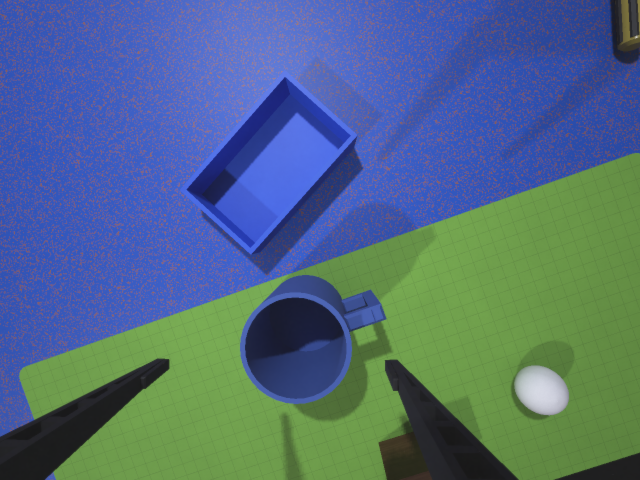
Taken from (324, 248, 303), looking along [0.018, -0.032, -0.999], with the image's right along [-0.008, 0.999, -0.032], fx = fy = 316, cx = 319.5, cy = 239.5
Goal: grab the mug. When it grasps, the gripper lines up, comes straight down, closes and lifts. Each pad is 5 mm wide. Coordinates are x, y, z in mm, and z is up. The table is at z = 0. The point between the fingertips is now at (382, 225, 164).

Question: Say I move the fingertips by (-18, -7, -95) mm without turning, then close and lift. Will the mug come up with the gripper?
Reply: No.

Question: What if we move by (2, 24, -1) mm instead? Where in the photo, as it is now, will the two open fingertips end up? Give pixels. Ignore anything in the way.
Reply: (222, 367) and (437, 368)

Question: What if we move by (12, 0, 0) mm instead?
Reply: (169, 390) and (384, 392)

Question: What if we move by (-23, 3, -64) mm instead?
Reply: (224, 288) and (372, 287)

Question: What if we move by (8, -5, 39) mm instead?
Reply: (93, 437) and (390, 441)

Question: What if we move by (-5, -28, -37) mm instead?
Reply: (154, 326) and (322, 327)

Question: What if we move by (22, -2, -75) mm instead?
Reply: (221, 351) and (362, 351)

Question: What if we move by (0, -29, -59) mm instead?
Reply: (170, 325) and (321, 325)

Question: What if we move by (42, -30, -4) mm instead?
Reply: (111, 448) and (317, 451)
